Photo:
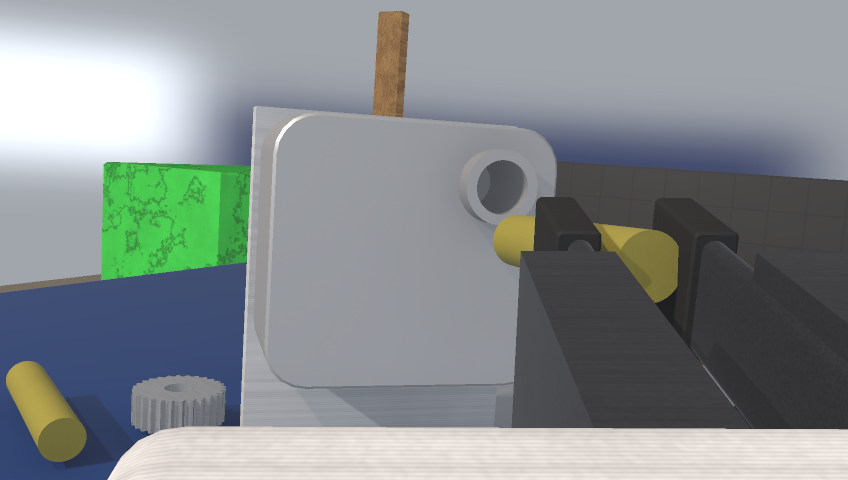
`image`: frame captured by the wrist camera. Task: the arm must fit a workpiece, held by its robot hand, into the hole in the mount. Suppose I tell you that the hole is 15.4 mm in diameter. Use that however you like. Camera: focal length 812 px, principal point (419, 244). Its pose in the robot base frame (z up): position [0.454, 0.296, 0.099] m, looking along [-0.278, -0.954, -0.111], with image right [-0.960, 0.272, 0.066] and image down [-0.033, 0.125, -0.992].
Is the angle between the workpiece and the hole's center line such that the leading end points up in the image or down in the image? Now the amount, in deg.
down, 2°
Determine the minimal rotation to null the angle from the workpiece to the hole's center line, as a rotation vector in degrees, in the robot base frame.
[-3, 0, 2]
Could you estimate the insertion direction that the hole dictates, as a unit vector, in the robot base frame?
[0.00, -1.00, 0.00]
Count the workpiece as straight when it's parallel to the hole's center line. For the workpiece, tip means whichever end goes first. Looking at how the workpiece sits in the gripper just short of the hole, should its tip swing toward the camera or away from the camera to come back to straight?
Its tip should swing 3° toward the camera.
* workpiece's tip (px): (517, 240)
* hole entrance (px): (502, 187)
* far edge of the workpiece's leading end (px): (540, 245)
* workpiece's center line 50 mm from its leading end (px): (602, 257)
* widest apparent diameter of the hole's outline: 55 px
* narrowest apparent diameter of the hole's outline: 50 px
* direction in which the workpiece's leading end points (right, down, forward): [-0.23, -0.07, 0.97]
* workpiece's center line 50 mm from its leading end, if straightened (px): (611, 269)
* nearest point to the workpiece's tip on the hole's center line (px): (523, 190)
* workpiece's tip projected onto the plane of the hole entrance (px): (497, 234)
